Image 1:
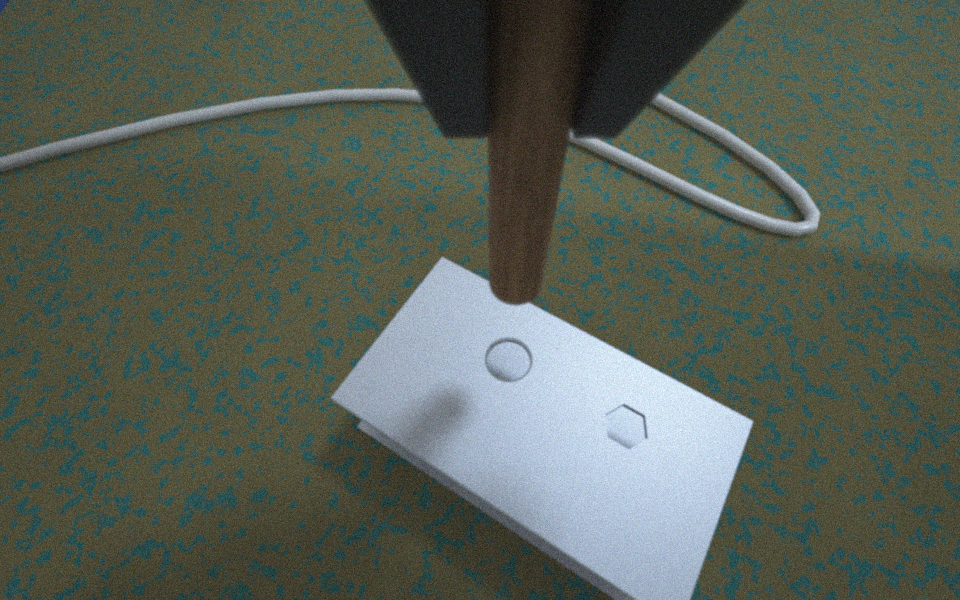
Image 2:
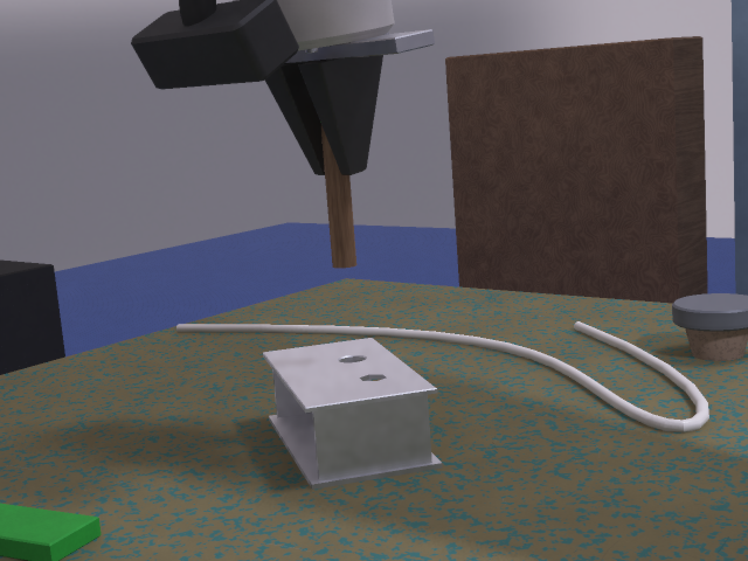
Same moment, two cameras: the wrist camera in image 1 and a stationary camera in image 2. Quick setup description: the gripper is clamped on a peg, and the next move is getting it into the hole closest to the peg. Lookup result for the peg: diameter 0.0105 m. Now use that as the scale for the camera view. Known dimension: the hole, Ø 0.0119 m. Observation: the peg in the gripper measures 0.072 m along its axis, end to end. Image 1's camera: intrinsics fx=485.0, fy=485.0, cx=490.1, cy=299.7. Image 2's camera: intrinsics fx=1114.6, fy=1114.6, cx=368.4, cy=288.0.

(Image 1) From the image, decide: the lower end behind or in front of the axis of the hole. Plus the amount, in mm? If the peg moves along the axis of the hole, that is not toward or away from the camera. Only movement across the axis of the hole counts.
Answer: 0.0 mm
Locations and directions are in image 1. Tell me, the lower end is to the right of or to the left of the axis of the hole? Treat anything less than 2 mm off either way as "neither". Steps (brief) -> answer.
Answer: Lower end at (515, 281), hole at (508, 359)
Gap along the axis ≈ 41.3 mm
Pushed straight in, it lands at (508, 359)
Its miss has a component of 0.0 px to the right
Scale that way ≈ 3.67 px/mm
Offset = 0.0 / 3.67 = 0.0 mm
So: neither
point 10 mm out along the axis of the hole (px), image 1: (509, 344)
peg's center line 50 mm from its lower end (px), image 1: (536, 44)
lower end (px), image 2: (344, 266)
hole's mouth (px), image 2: (352, 358)
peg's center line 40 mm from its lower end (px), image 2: (337, 173)
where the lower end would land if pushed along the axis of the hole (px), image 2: (352, 358)
